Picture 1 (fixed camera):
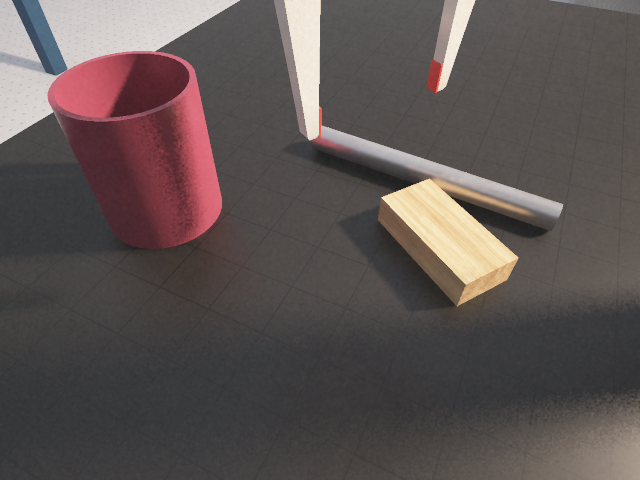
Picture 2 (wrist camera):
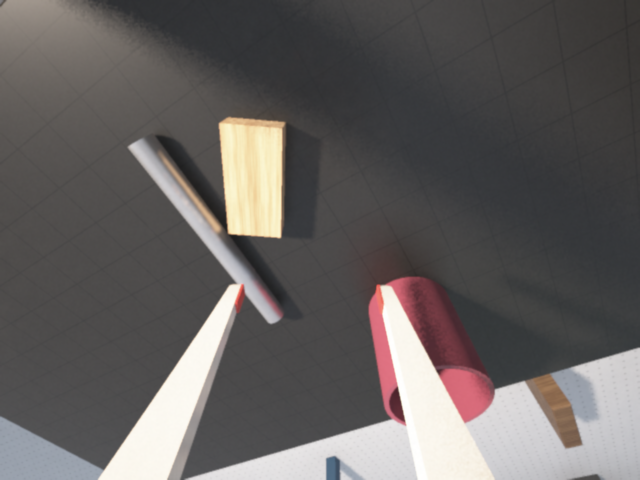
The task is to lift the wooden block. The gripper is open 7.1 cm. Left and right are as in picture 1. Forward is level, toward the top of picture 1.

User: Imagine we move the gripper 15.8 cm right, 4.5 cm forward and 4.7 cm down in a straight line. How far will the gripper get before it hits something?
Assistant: All the way
